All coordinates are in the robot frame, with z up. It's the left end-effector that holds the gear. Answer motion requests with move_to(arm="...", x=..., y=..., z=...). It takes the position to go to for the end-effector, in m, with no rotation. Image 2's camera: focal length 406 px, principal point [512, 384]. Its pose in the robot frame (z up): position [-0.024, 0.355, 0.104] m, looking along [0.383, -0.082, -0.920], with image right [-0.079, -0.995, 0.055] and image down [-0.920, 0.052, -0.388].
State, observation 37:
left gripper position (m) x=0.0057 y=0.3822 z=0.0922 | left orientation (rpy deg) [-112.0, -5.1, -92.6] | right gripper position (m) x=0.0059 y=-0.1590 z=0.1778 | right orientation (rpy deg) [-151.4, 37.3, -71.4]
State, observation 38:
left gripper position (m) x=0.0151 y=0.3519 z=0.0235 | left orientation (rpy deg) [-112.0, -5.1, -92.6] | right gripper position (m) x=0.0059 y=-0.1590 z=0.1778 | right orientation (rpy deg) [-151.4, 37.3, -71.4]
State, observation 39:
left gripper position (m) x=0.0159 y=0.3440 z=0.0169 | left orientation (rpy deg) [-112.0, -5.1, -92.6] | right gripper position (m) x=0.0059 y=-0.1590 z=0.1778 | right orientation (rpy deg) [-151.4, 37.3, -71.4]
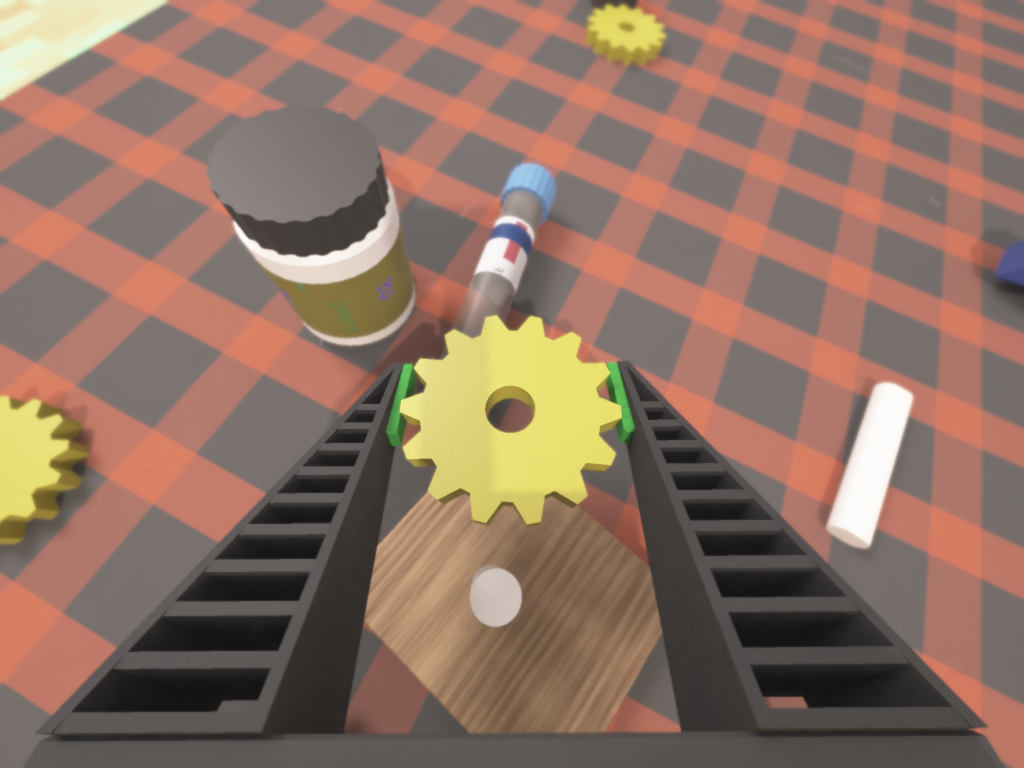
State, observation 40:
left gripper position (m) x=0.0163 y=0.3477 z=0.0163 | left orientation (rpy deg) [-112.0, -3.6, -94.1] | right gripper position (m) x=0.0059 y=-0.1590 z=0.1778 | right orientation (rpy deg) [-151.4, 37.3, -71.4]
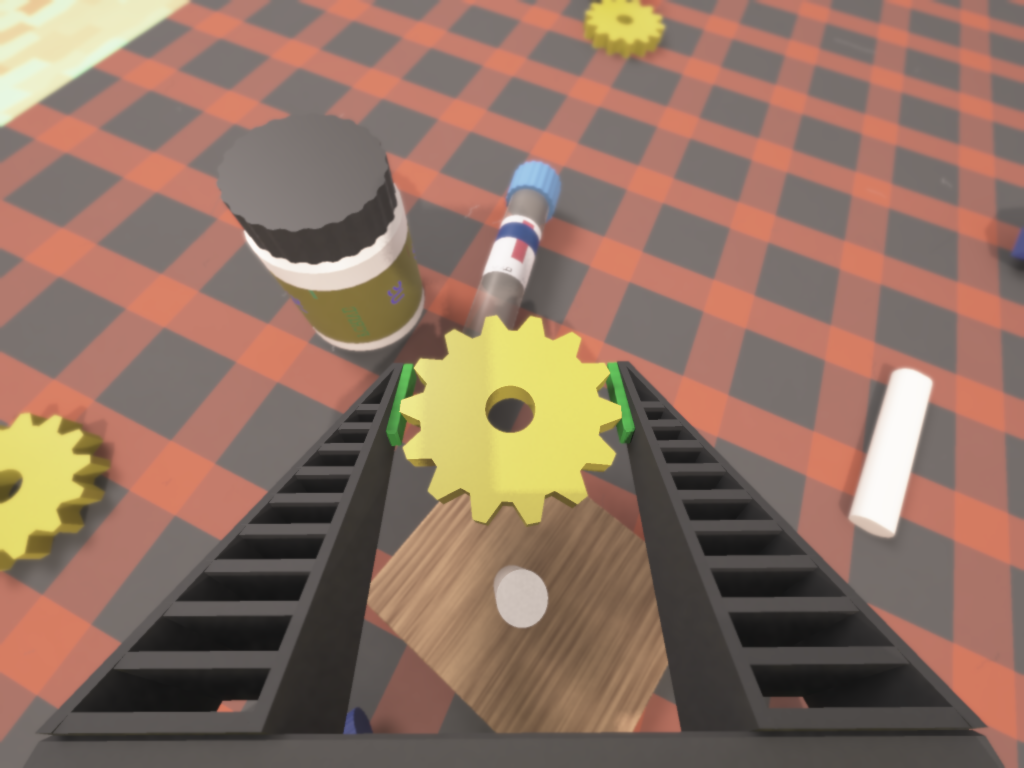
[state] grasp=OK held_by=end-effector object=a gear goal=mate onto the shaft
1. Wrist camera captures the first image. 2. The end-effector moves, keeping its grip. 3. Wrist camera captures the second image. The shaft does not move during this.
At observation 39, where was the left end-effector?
x=0.0159 y=0.3440 z=0.0169
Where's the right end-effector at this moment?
x=0.0059 y=-0.1590 z=0.1778
